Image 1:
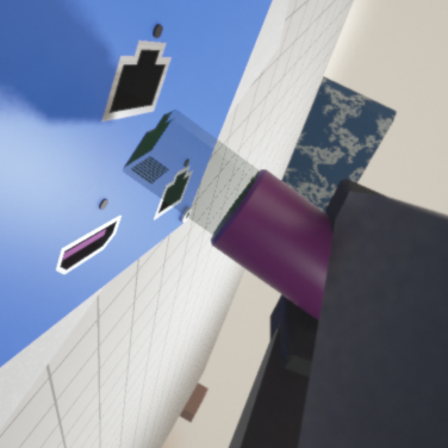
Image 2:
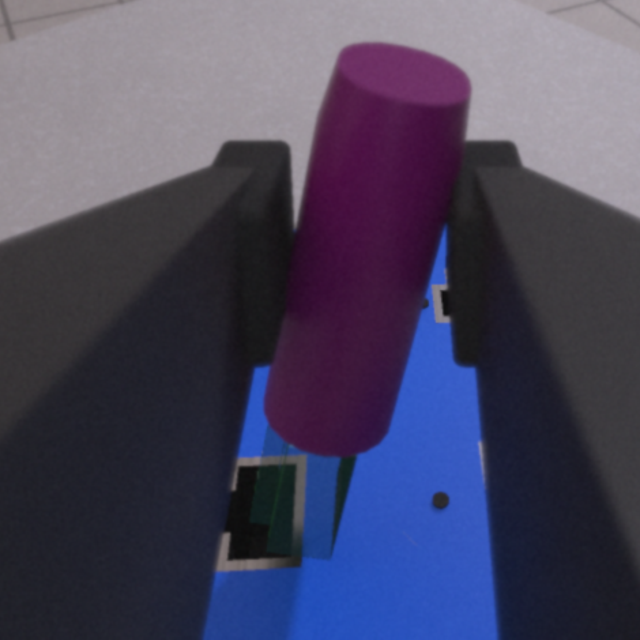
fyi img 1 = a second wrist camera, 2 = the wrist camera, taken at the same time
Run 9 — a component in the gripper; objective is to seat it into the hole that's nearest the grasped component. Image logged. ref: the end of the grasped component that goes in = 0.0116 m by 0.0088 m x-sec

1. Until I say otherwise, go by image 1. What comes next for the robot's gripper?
Tilt the component's back end 9° toward the top of the picture and 12° toward the viewer, pivoting on its tip. Turn it 3° anticlockwise, as seen from its back end. Shift the component 6.4 mm toward the top of the picture and 2.7 mm away from the viewer. Then push it straight in.
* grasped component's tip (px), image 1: (149, 142)
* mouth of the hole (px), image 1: (139, 86)
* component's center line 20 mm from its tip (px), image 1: (263, 224)
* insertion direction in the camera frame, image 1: [-0.89, -0.45, 0.09]
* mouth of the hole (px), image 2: (263, 510)
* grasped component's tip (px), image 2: (303, 511)
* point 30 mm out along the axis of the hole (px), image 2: (234, 326)
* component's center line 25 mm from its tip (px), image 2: (345, 327)
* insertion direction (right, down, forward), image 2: [0.00, 0.82, 0.57]
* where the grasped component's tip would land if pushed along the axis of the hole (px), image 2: (307, 544)
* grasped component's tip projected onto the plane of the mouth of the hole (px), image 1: (111, 122)
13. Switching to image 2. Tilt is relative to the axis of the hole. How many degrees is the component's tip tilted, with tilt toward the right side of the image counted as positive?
-14°
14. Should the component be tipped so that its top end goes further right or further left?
left
